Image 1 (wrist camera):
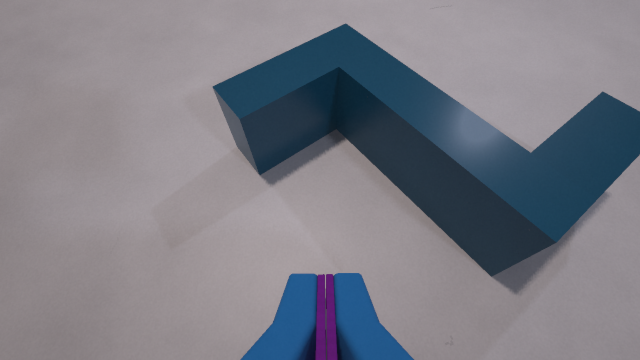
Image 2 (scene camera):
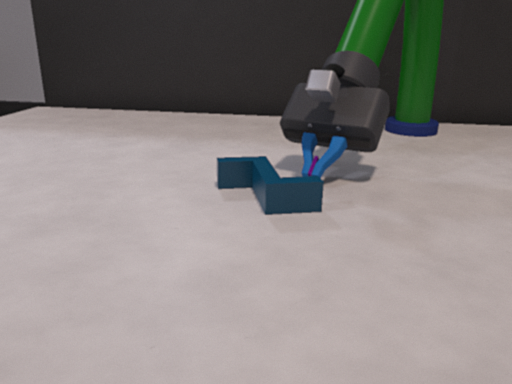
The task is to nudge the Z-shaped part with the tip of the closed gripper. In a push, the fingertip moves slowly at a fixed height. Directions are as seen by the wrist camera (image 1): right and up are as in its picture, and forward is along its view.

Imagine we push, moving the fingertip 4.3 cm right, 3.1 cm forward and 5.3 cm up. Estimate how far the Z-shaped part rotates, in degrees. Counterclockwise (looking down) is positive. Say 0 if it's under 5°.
30

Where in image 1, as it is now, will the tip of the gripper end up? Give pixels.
(437, 120)

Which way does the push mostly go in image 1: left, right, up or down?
up

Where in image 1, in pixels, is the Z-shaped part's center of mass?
(411, 138)
